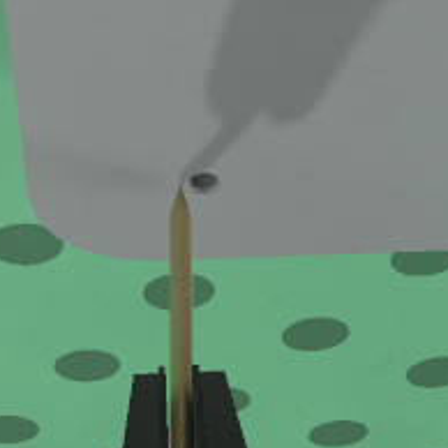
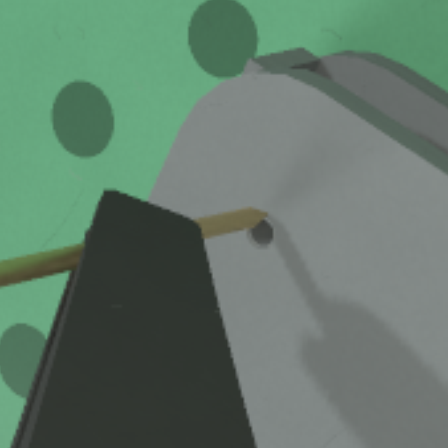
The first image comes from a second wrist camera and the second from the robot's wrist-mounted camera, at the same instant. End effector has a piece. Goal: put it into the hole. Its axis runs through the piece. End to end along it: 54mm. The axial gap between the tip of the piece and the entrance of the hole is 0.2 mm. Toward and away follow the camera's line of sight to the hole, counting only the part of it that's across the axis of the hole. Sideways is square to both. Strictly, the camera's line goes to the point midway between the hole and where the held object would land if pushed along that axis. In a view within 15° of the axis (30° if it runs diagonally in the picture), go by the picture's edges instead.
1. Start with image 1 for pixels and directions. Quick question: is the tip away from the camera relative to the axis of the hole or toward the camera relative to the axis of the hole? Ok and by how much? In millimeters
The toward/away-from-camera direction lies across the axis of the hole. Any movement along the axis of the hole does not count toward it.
0 mm
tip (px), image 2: (266, 213)
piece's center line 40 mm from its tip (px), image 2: (36, 266)
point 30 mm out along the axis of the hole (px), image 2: (106, 297)
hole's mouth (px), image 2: (260, 233)
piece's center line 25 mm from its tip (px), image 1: (181, 425)
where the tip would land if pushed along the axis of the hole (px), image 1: (180, 186)

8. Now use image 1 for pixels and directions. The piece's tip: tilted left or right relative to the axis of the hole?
right

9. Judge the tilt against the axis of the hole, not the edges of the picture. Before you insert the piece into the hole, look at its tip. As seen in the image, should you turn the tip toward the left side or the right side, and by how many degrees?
The left side, 3 degrees
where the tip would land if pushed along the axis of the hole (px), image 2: (267, 213)
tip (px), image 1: (180, 187)

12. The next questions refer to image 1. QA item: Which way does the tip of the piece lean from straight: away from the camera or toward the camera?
The tip leans 4° toward the camera.
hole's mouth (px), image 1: (203, 183)

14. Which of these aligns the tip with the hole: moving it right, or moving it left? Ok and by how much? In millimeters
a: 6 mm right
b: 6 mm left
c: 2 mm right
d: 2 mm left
c

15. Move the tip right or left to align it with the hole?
right
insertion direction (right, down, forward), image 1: [-0.05, -0.72, 0.69]
